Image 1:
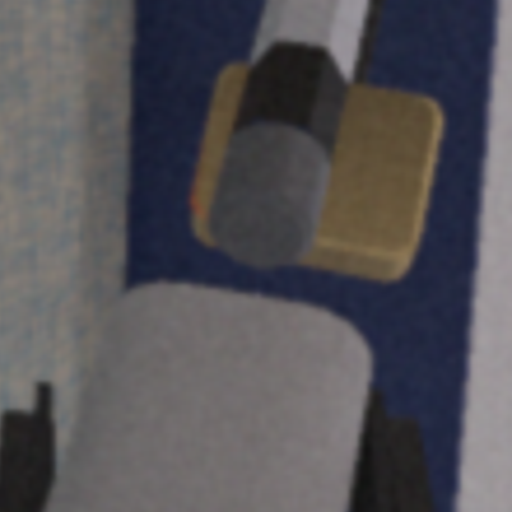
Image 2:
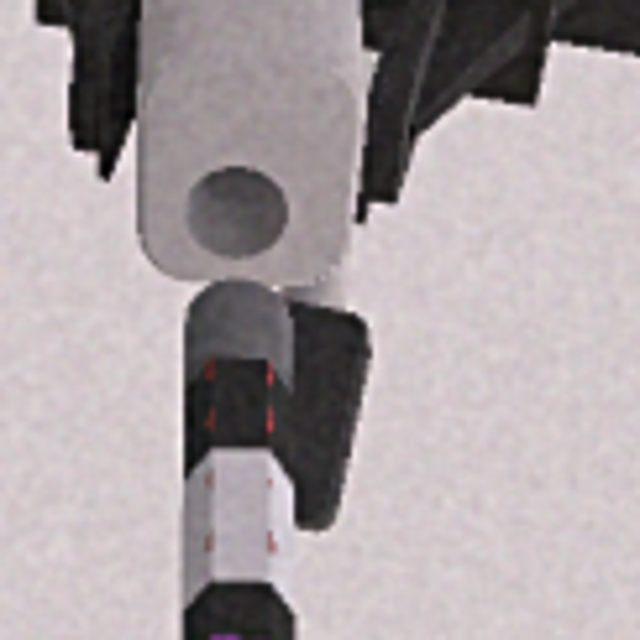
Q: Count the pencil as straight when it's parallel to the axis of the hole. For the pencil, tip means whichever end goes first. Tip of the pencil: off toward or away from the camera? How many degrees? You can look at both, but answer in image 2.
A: Toward, 4°

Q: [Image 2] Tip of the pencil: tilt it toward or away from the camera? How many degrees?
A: Away, 4°

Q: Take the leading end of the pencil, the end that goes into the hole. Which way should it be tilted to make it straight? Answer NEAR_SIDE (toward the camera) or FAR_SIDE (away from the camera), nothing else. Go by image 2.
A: FAR_SIDE
